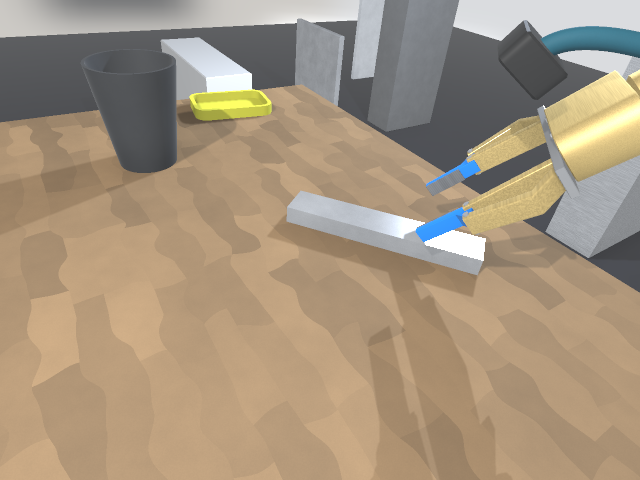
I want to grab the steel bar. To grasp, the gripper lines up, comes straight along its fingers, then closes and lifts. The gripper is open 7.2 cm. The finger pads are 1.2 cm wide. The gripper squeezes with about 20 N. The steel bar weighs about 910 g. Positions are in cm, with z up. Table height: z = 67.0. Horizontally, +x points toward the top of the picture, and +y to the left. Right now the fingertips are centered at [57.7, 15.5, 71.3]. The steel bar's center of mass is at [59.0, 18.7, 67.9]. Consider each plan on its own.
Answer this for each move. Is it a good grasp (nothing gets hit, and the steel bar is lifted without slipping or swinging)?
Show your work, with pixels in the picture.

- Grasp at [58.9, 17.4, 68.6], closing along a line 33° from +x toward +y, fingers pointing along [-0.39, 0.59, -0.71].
Open fingertips: [373, 206] and [423, 245]
Their height above the table: 1.6 cm
Way in: a finger hits the steel bar at [436, 245].
Answer: No.

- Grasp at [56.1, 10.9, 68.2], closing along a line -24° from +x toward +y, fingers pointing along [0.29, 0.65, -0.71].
Open fingertips: [463, 273] and [474, 230]
Their height above the table: 1.2 cm
Way in: clear.
The fingers overlap it by 1.3 cm from their tips.
Width at the pads: 3.5 cm
Once gripped, the pads press on it head-on.
Weight: about 910 g
Center of mass: [382, 229]
That's more twist than the pads can resist.
Answer: No.

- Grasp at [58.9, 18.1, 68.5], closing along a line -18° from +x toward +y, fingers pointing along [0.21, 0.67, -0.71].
Open fingertips: [382, 247] and [395, 207]
Their height above the table: 1.5 cm
Way in: clear.
The fingers overlap it by 1.0 cm from their tips.
Width at the pads: 3.5 cm
Once gripped, the pads press on it about 5° from head-on.
Weight: about 910 g
Center of mass: [382, 229]
The pads can hold that.
Answer: Yes.
